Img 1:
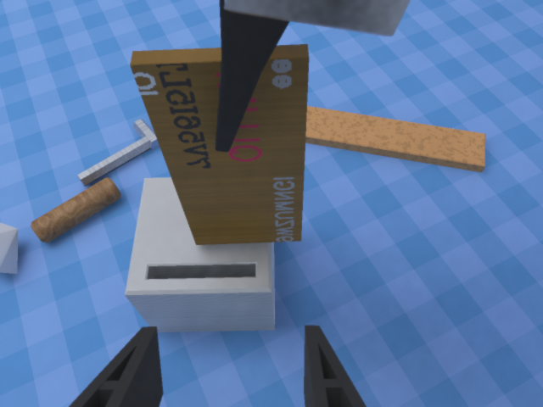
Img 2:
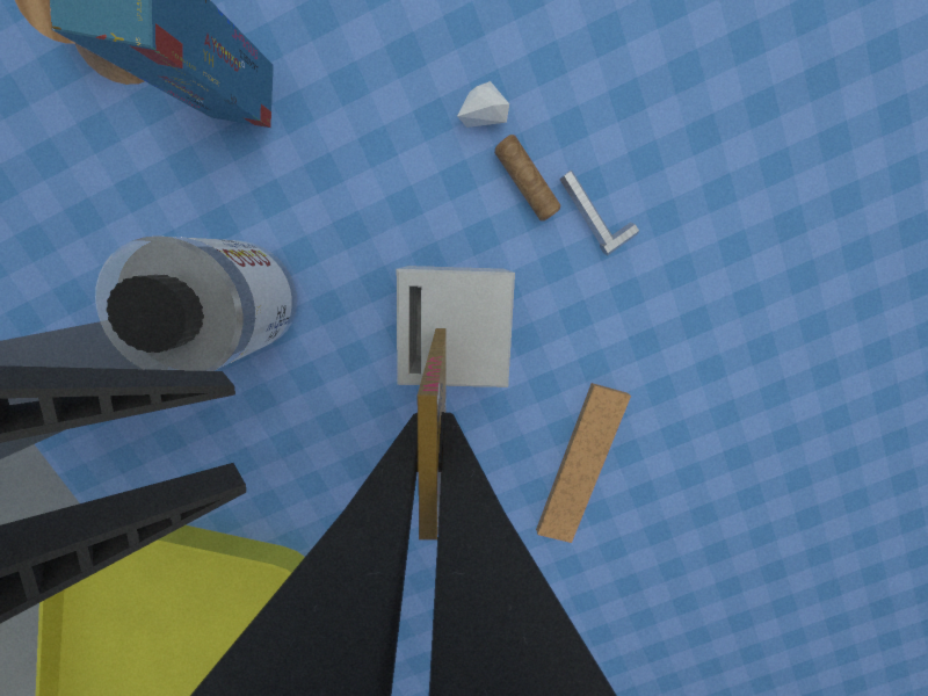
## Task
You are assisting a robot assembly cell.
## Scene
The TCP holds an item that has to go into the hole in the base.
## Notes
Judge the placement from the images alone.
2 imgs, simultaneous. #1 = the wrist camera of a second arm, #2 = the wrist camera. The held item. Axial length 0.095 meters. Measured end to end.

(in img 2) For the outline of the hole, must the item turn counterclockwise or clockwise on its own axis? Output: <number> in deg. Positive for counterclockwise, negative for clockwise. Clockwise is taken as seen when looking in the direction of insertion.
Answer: -1

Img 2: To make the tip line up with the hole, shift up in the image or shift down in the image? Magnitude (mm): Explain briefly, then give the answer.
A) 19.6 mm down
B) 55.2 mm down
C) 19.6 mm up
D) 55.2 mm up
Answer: Tip at (440, 370), hole at (415, 331)
Gap along the axis ≈ 2.7 mm
Pushed straight in, it lands at (441, 369)
Its miss has a component of 37.8 px down in the image
Scale that way ≈ 1.93 px/mm
Offset = 37.8 / 1.93 = 19.6 mm
So: C
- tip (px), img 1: (248, 237)
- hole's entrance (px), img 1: (201, 270)
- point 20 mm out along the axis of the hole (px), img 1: (192, 248)
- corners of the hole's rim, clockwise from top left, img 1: (148, 265), (255, 263), (255, 276), (146, 278)
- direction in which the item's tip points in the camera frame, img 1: [0.02, 0.53, 0.85]
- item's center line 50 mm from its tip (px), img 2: (435, 408)
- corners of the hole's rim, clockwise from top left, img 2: (409, 286), (421, 287), (420, 374), (409, 373)
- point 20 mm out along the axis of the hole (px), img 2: (410, 340)
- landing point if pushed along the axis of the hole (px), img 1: (249, 240)

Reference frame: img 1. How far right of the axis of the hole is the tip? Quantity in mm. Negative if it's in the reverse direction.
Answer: +22.1

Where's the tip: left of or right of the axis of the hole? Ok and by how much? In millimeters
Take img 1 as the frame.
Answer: right, 22.1 mm
